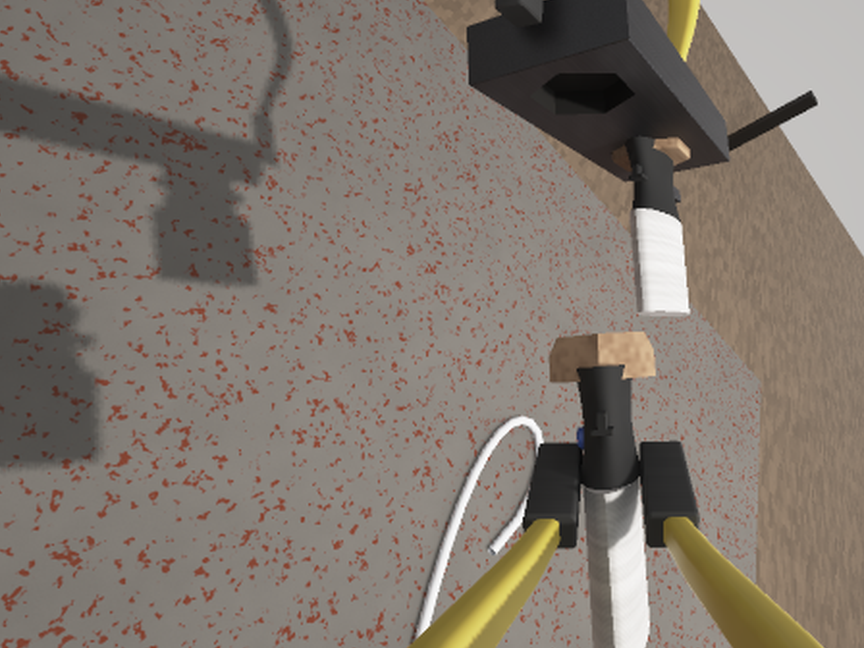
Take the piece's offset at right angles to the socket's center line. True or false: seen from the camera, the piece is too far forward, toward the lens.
True

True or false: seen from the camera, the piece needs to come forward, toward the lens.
False

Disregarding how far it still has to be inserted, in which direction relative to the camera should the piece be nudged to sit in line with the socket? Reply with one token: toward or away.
away
